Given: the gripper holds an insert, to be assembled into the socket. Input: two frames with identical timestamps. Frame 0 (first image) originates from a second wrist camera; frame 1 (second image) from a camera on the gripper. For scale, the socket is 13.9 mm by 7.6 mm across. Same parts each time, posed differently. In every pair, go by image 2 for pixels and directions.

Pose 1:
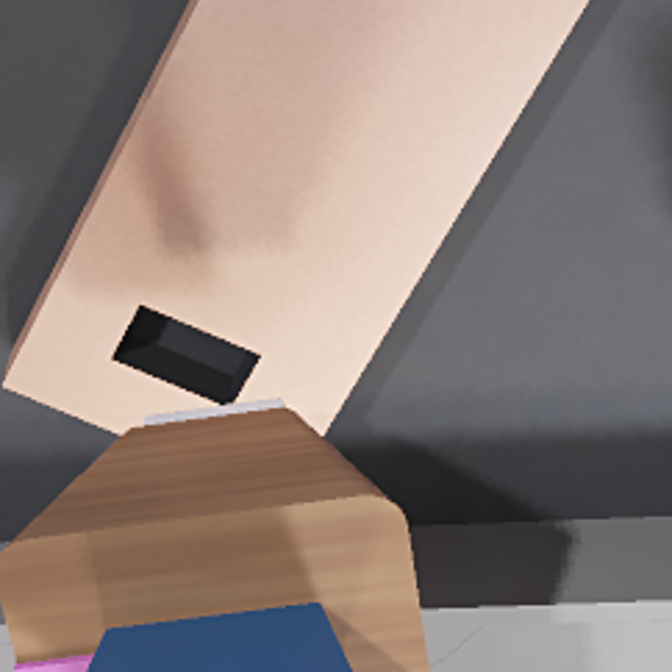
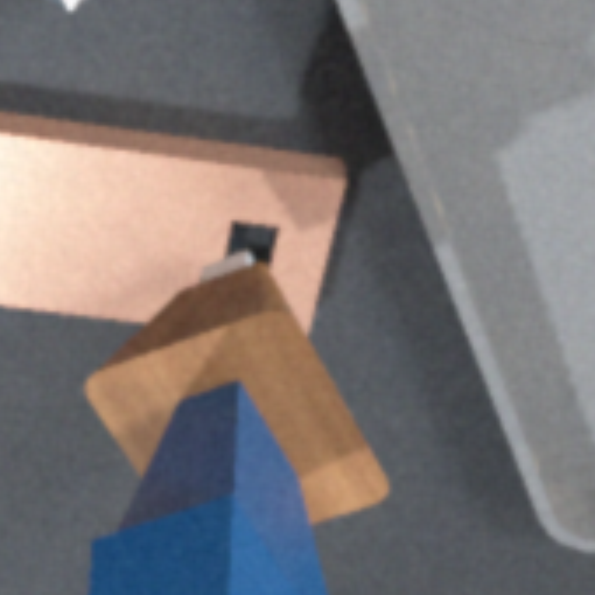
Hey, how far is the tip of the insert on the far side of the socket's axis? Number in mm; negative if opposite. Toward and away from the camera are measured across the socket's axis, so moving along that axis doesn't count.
-4.0
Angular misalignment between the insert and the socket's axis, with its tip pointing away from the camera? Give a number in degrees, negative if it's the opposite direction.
+2
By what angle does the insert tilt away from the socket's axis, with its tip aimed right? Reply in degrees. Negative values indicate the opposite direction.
+1
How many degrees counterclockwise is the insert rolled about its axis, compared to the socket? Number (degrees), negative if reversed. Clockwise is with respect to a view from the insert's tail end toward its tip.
+34
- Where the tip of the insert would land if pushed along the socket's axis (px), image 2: (244, 238)
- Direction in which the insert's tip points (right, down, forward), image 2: [0.02, -0.42, 0.91]
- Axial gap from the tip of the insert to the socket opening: 12.2 mm

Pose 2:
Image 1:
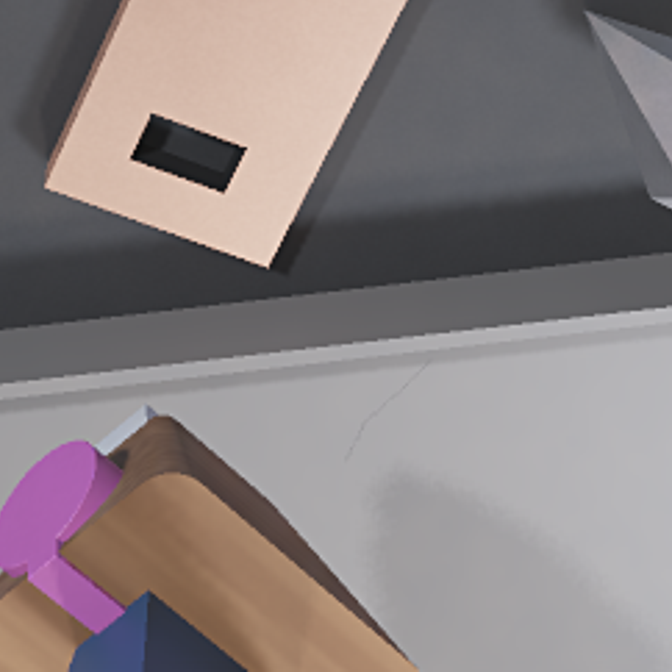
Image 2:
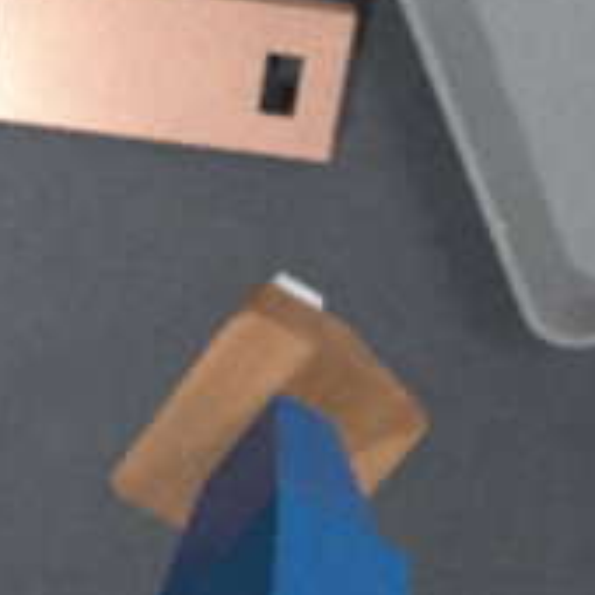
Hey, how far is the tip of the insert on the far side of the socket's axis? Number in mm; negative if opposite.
+4.1
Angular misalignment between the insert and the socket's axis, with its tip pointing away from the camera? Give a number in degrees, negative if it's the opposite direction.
+2
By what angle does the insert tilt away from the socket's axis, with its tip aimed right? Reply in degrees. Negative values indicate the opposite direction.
+2
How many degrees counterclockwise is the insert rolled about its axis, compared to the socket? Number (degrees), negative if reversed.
-24
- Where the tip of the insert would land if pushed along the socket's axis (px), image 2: (273, 103)
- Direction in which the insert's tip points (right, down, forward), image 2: [0.07, -0.35, 0.93]
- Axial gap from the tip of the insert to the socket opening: 67.2 mm

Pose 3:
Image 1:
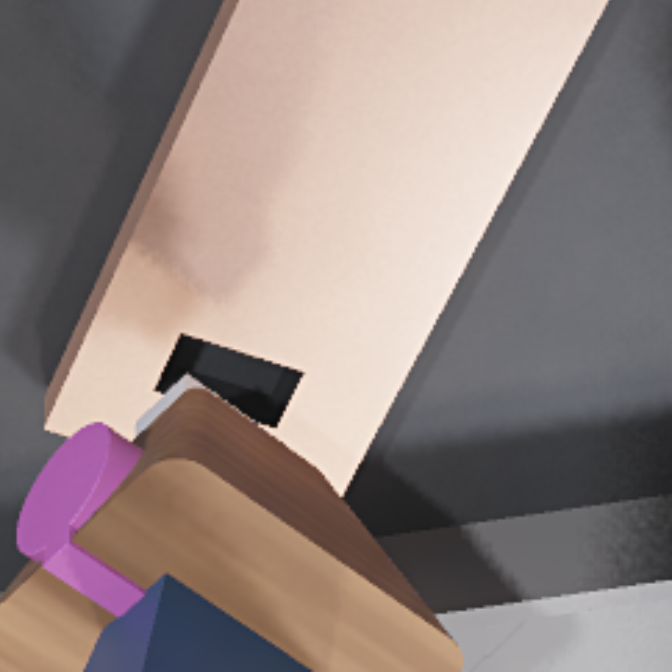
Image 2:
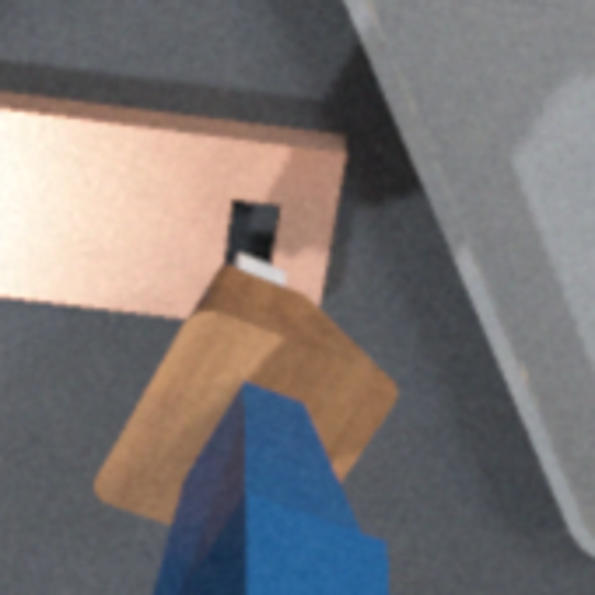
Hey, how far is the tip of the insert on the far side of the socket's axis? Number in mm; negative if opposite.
+2.7
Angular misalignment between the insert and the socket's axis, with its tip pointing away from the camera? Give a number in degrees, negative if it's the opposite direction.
-3
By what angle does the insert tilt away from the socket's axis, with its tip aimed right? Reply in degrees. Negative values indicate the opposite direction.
-2
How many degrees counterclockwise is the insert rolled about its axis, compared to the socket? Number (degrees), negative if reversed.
-19
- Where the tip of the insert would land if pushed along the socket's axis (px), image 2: (244, 255)
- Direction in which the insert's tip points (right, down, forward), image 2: [0.00, -0.41, 0.91]
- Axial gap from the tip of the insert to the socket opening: 10.4 mm

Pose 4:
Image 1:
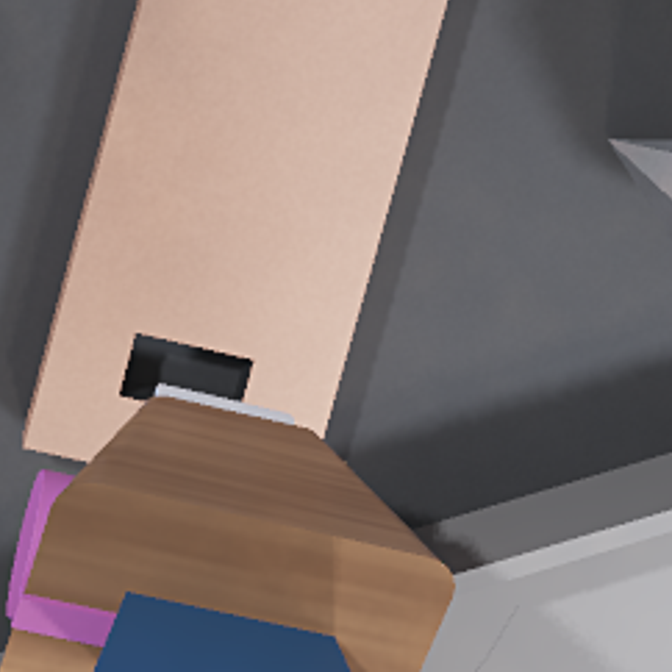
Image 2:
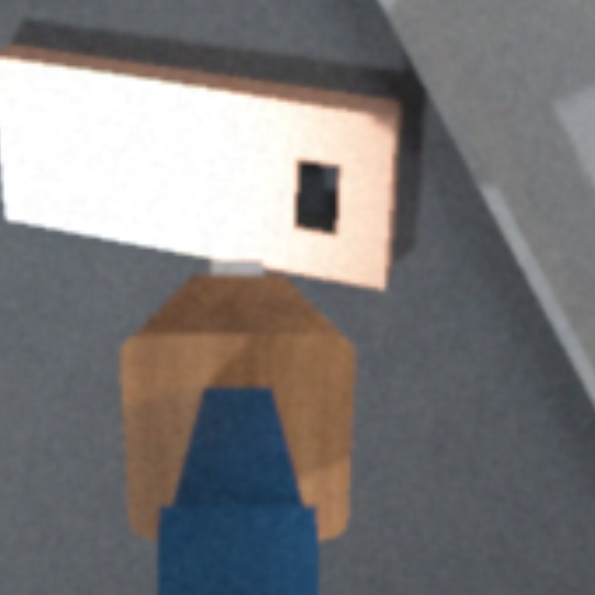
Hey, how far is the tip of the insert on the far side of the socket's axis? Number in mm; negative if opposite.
+2.3
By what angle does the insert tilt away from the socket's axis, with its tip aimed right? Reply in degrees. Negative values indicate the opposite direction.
-16
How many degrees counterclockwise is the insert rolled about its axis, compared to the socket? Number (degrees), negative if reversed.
0
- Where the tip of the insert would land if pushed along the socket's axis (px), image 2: (287, 195)
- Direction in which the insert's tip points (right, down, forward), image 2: [0.00, -0.41, 0.91]
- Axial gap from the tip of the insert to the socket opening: 27.6 mm
